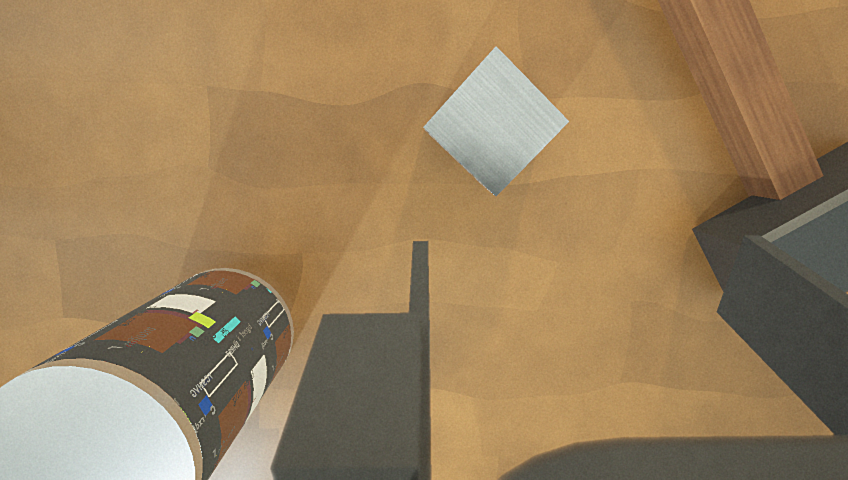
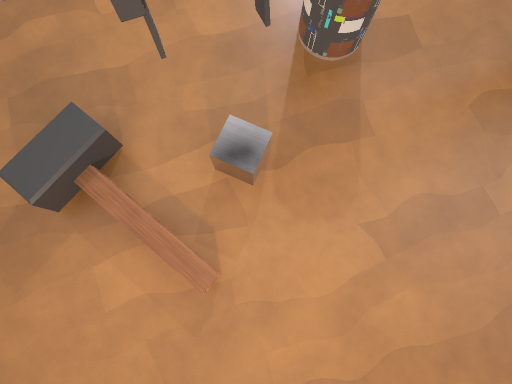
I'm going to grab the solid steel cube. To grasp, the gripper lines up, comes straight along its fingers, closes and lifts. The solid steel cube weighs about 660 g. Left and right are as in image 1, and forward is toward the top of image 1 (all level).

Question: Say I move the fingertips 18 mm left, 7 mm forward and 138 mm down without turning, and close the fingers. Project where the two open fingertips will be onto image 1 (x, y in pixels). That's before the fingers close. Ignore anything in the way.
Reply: [394, 183] and [515, 181]

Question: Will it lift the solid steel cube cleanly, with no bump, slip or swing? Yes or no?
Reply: No
